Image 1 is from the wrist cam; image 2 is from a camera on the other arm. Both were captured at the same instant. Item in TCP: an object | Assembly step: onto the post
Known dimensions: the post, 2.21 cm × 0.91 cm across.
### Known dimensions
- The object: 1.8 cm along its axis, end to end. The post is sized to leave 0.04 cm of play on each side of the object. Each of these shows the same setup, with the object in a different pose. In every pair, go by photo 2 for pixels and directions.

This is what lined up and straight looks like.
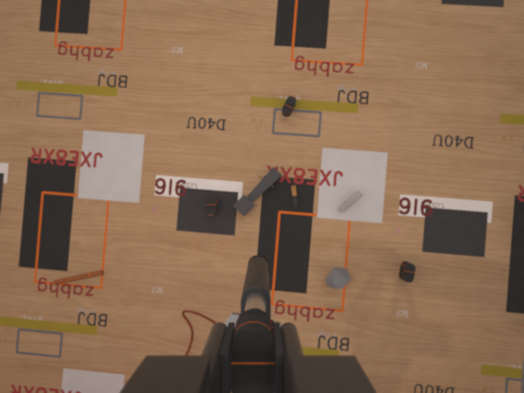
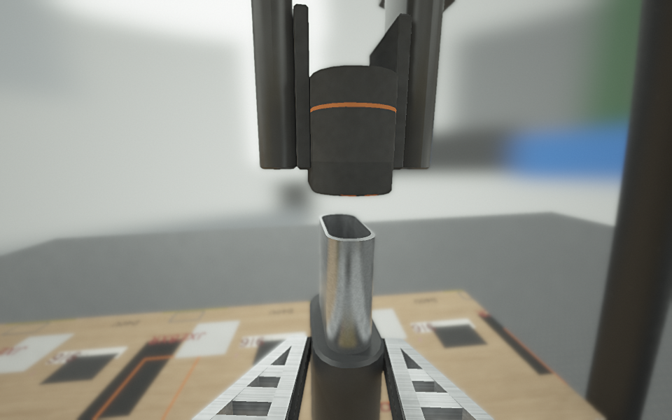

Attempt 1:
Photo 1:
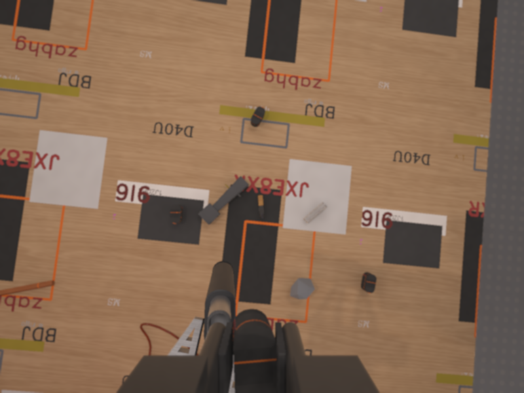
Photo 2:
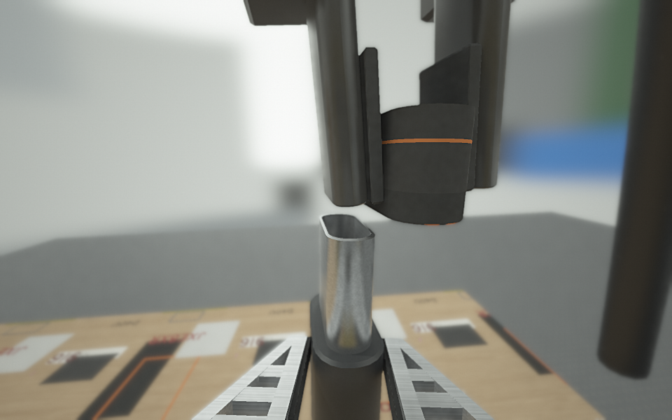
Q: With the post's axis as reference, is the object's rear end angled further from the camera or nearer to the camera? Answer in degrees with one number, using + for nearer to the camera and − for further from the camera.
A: 0
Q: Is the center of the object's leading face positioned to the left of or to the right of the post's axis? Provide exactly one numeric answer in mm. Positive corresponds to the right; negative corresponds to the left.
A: 12.3
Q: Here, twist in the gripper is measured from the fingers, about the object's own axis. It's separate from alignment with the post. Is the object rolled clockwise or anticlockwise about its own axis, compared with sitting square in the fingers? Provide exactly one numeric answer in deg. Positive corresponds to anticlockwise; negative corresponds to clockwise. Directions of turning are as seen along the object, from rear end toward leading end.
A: 2
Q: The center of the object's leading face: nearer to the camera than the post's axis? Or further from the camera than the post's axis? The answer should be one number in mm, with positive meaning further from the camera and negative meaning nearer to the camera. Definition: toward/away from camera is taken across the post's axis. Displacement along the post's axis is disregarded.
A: 2.8
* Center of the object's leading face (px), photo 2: (403, 209)

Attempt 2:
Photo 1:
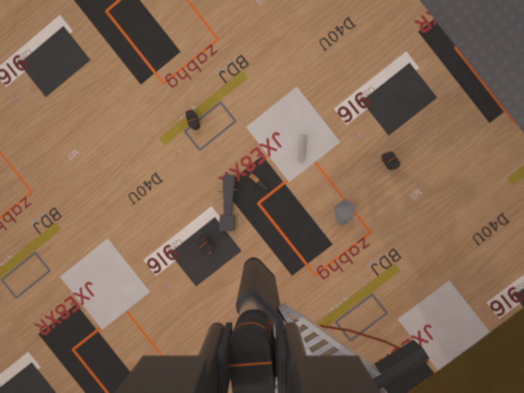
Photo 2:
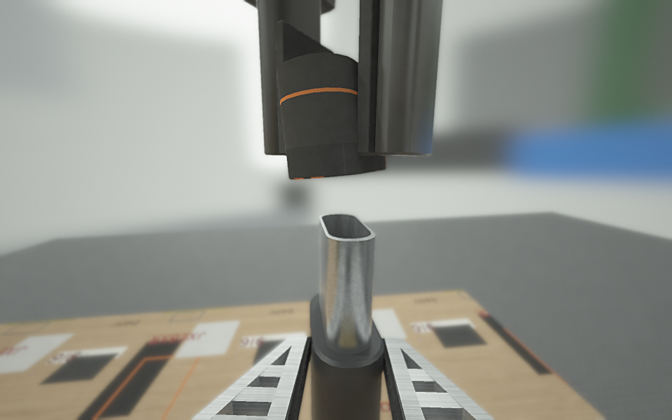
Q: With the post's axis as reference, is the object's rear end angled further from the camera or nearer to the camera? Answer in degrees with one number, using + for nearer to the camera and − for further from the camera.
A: -2
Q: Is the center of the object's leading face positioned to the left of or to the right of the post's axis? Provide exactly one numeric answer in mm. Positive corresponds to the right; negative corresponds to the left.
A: -0.3
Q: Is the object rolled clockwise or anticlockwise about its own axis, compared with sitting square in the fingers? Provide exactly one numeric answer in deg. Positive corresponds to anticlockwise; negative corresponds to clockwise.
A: 7
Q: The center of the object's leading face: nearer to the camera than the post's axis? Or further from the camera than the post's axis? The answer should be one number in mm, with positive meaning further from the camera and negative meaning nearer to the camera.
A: 2.0
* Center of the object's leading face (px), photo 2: (342, 174)
